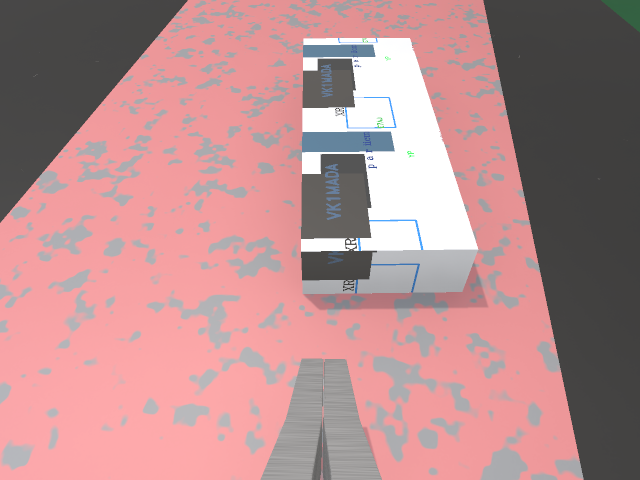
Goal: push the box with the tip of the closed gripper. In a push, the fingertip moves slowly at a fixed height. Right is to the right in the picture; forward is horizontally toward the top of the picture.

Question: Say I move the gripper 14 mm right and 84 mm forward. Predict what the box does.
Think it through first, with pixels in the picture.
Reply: The push goes from (323, 380) to (357, 188).
In the picture, it goes mostly up.
The center of mass is at (367, 140). Projected to the push's height, it's at (368, 125).
The push's line passes through the center of mass.
Pushing up, through the center of mass, slides it with almost no turn.
Answer: It slides along with almost no turn.
